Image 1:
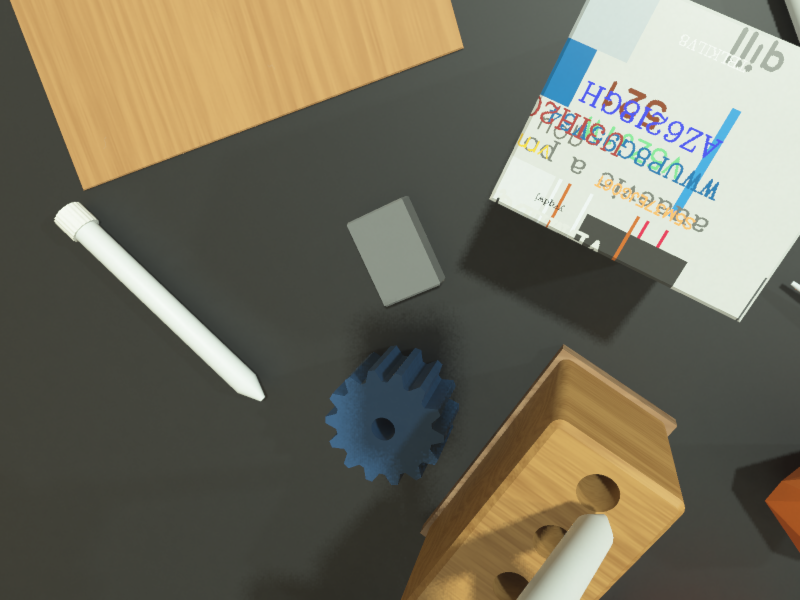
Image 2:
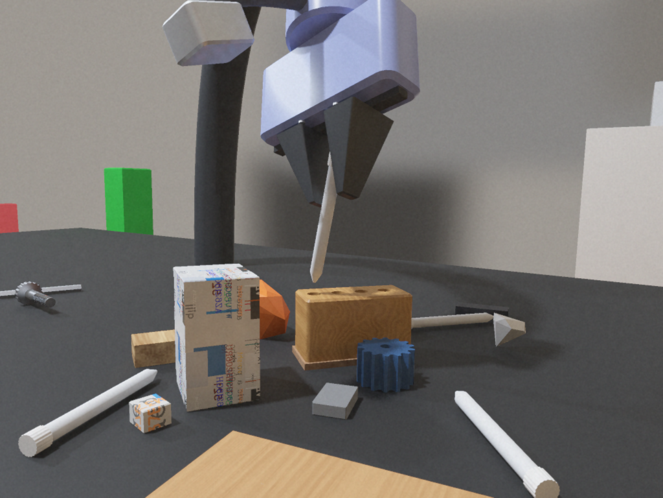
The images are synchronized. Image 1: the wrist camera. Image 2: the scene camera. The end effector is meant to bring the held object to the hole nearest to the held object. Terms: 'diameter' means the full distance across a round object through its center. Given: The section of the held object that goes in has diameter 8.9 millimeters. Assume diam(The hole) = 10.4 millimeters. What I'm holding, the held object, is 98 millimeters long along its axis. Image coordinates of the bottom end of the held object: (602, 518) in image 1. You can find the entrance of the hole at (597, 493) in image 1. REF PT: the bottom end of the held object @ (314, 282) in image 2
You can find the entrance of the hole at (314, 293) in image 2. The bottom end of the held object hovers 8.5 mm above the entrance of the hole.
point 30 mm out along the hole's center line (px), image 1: (599, 572)
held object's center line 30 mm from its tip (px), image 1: (559, 583)
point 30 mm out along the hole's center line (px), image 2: (314, 253)
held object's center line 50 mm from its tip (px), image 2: (325, 218)
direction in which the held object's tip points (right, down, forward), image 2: [-0.18, 0.91, 0.37]
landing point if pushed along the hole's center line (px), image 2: (314, 293)
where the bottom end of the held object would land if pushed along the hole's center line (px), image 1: (602, 498)

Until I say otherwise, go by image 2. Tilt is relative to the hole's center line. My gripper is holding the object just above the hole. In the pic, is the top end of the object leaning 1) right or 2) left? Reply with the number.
1

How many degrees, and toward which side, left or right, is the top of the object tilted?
9 degrees, right

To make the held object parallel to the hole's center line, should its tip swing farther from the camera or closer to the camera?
closer

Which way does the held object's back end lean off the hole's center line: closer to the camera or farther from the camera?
closer

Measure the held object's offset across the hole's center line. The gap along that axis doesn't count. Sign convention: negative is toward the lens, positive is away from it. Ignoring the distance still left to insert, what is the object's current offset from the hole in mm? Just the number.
1.8

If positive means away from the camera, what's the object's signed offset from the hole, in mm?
+1.8 mm

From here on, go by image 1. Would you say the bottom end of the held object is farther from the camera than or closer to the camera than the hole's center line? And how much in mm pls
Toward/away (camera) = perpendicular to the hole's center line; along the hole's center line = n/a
farther, 1.4 mm

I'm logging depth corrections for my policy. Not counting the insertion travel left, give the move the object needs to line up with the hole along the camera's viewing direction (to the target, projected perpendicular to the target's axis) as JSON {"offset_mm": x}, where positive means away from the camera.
{"offset_mm": -1.4}

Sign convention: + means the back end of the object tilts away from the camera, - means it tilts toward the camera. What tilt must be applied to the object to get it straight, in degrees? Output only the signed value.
+7

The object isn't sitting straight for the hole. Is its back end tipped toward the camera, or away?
Toward
